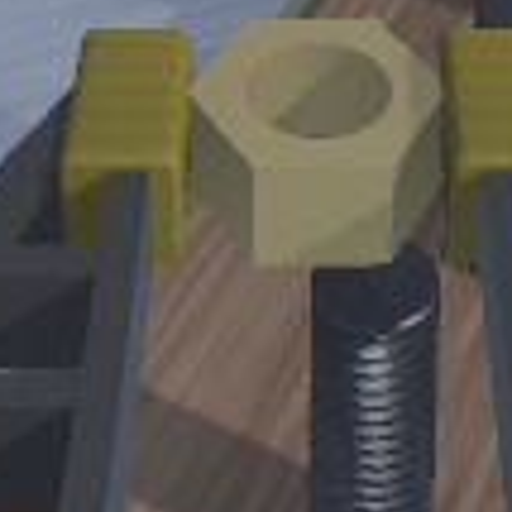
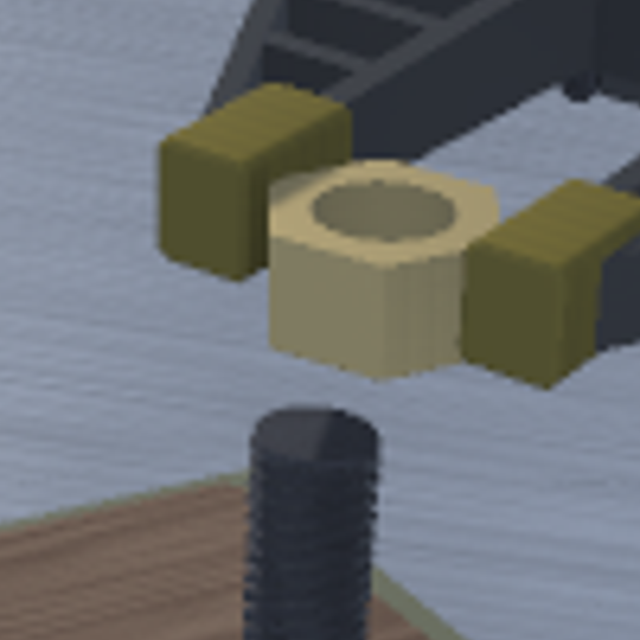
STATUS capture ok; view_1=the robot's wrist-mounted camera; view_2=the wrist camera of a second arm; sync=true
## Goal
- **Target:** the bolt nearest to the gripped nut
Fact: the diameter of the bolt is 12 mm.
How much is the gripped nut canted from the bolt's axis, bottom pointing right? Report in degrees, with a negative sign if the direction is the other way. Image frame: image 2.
2

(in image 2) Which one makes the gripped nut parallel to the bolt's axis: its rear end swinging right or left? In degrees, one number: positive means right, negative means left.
2

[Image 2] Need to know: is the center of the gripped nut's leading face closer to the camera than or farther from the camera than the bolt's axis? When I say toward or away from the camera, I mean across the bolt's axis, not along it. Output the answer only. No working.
Closer
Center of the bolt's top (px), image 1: [375, 278]
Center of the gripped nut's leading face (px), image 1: [315, 185]
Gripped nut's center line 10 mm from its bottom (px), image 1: [317, 90]
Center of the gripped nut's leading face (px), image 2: [380, 325]
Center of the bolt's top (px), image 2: [316, 432]
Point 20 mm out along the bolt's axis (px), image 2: [328, 213]
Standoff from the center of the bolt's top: 11.4 mm
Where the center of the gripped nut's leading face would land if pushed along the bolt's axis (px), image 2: [372, 448]
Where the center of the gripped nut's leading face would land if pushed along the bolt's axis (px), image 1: [314, 284]

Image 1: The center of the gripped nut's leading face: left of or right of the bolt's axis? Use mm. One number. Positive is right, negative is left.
-5.4
